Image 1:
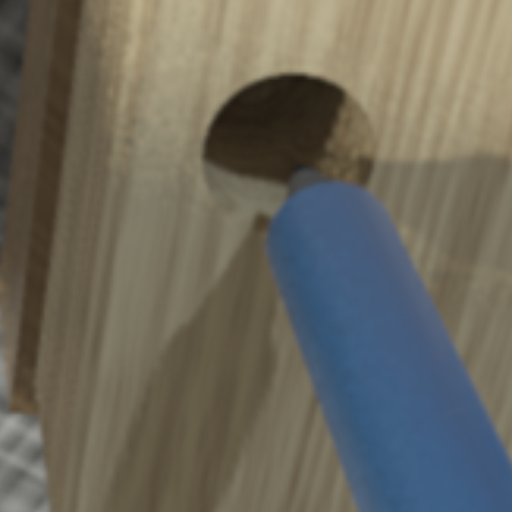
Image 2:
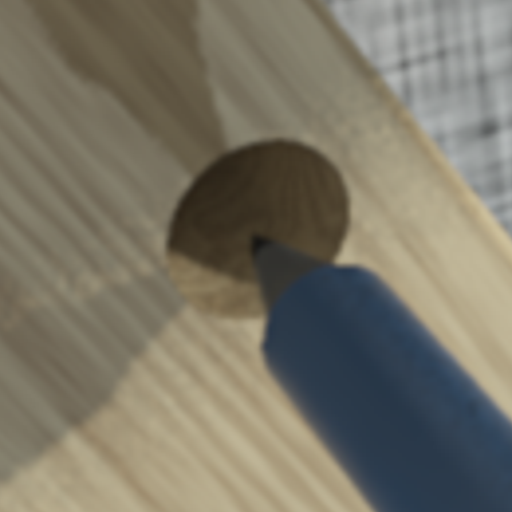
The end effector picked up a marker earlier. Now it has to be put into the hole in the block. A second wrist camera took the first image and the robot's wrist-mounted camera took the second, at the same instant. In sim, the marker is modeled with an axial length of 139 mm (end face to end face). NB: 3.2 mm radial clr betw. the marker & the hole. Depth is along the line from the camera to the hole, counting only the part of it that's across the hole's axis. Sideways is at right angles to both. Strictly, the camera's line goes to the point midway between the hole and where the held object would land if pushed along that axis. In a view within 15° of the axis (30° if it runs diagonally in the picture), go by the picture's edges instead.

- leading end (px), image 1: (299, 169)
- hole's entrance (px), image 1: (289, 155)
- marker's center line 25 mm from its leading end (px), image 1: (342, 269)
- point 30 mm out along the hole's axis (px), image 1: (340, 276)
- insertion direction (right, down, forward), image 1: [-0.30, -0.56, 0.78]
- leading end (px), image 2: (255, 240)
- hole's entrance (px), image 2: (259, 230)
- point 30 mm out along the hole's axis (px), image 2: (385, 380)
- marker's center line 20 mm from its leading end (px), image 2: (335, 337)
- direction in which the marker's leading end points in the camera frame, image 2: [-0.39, -0.30, 0.87]
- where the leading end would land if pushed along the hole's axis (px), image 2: (248, 232)
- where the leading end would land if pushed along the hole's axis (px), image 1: (296, 162)

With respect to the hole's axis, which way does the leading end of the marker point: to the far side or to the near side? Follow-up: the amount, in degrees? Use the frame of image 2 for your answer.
0°

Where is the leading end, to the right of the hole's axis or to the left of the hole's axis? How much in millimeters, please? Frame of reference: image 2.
left, 1.0 mm

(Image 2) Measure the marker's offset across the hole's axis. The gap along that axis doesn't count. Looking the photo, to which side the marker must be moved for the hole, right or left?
Right

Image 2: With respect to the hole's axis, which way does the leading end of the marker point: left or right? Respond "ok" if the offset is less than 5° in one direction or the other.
ok

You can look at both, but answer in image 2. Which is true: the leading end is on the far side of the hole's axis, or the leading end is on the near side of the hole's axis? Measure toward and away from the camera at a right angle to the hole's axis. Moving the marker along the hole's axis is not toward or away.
near side

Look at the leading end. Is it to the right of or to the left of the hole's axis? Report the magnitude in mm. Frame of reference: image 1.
right, 0.4 mm
